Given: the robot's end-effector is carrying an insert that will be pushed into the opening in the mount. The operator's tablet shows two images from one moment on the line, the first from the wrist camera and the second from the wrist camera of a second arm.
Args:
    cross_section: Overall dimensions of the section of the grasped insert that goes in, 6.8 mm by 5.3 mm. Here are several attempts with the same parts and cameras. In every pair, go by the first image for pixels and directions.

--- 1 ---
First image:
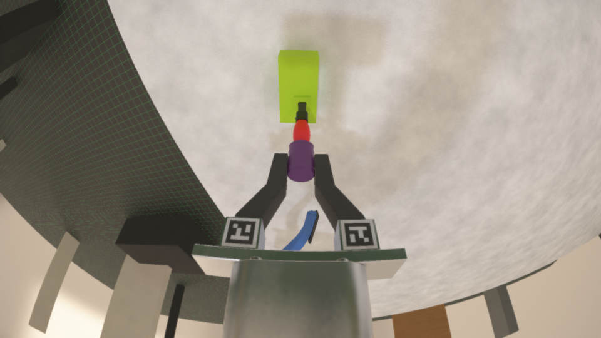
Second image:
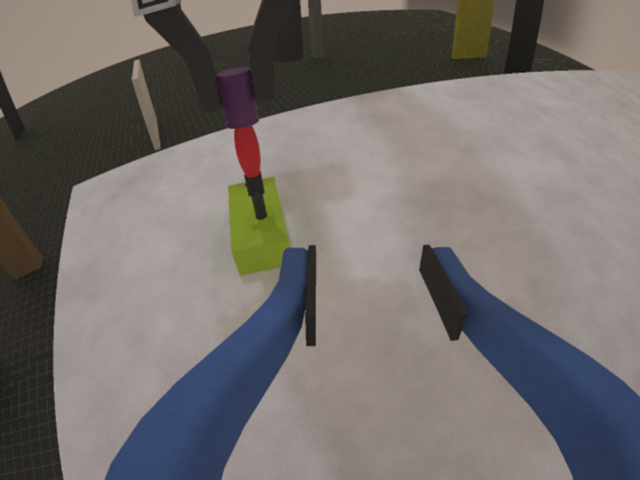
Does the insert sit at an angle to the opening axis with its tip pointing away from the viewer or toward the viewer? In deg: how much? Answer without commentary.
0°

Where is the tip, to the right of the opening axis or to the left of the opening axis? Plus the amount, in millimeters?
0.0 mm
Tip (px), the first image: (302, 104)
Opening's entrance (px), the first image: (302, 104)
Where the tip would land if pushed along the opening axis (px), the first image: (302, 104)
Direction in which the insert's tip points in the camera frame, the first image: [0.01, -0.68, 0.73]

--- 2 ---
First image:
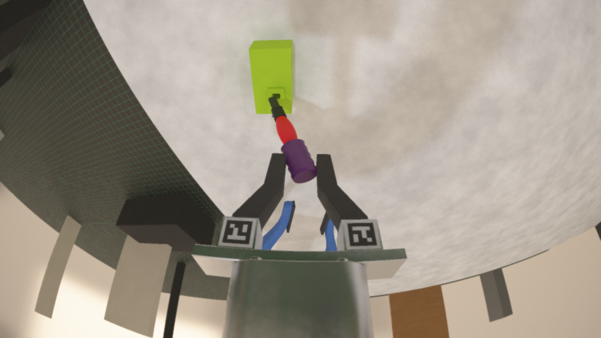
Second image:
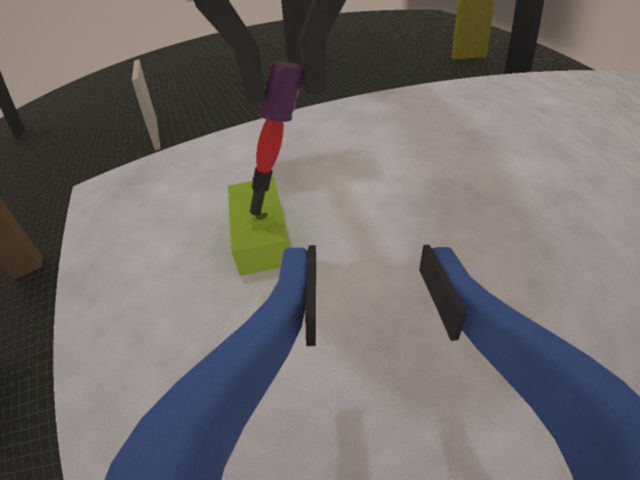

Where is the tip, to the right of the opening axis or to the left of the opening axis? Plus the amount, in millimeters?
2.9 mm left
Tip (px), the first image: (272, 98)
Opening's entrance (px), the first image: (276, 96)
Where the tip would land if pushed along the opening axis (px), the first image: (272, 96)
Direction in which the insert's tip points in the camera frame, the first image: [-0.31, -0.72, 0.62]

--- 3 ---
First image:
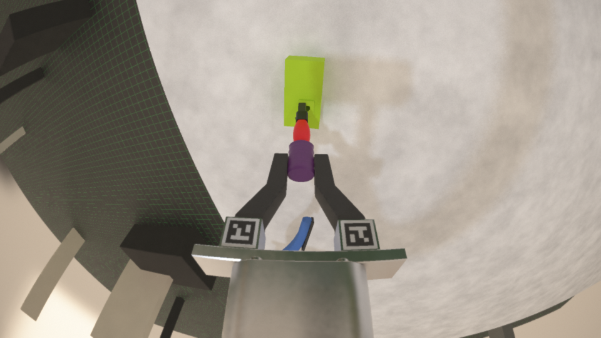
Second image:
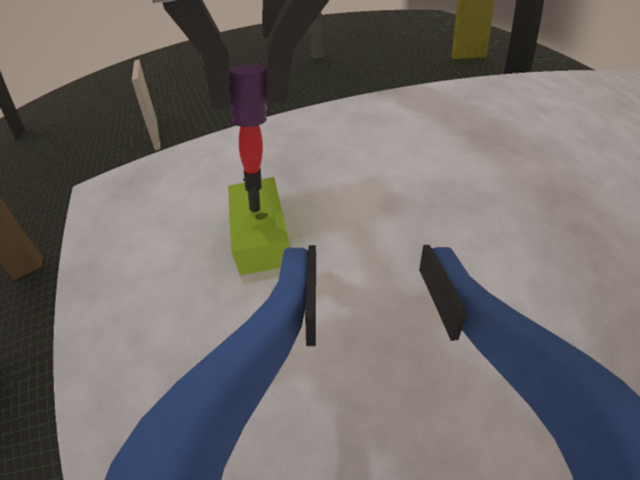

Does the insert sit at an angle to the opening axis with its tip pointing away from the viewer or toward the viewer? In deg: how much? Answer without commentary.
5° toward

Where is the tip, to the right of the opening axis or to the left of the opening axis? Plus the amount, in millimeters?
3.9 mm left
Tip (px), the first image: (302, 104)
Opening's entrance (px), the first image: (305, 108)
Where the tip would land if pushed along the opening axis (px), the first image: (302, 103)
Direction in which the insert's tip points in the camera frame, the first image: [0.01, -0.68, 0.73]
